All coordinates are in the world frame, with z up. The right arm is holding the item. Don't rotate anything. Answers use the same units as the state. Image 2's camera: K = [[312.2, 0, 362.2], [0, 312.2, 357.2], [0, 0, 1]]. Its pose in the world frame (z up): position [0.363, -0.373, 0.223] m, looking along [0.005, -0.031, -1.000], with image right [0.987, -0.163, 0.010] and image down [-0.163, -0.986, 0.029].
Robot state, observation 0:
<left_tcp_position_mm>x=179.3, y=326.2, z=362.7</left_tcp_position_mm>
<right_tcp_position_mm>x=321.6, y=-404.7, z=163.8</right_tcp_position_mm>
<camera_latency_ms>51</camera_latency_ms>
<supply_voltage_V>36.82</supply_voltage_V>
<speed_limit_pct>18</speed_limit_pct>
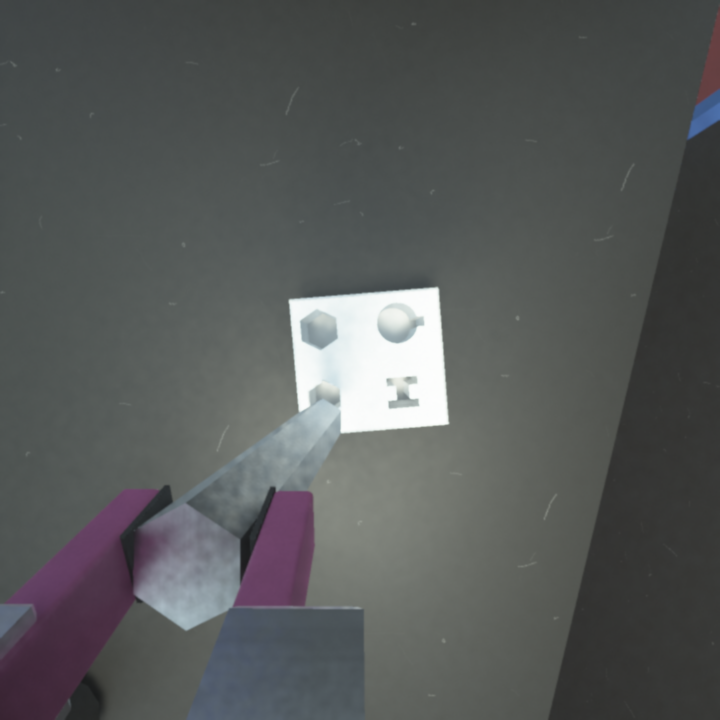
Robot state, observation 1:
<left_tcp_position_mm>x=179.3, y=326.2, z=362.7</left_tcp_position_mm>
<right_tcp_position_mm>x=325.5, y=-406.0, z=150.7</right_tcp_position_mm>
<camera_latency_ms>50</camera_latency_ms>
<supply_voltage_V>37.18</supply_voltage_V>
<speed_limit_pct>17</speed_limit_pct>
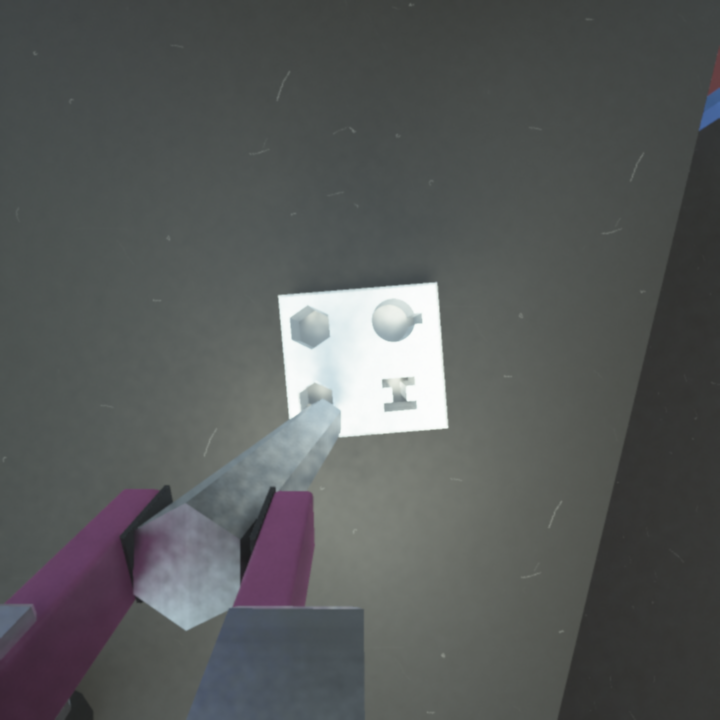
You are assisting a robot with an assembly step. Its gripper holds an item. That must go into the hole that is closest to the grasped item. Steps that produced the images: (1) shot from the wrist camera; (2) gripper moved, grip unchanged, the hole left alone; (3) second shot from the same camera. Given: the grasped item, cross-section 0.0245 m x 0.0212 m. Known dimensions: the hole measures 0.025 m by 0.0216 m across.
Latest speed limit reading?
17%
